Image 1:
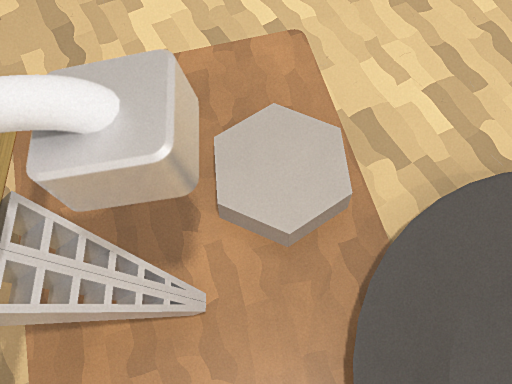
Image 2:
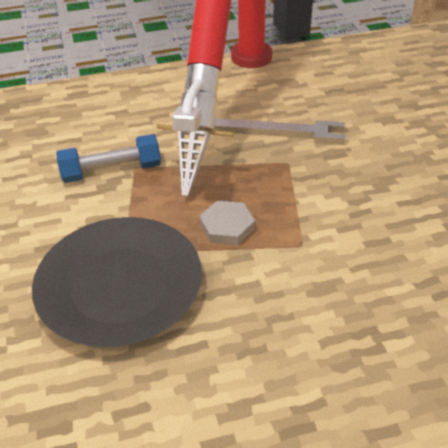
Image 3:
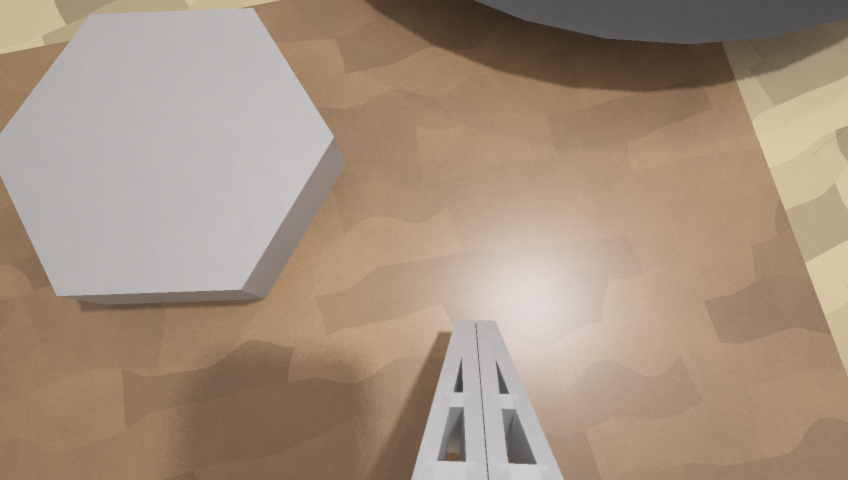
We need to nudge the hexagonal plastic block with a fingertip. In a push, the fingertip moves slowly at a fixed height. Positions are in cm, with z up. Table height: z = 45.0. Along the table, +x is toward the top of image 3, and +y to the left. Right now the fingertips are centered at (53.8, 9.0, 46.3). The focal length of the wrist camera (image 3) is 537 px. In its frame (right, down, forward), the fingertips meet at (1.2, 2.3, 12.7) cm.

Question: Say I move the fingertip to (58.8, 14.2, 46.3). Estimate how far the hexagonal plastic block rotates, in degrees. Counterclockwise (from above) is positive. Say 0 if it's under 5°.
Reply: 15

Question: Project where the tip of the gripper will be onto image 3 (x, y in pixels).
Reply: (267, 141)
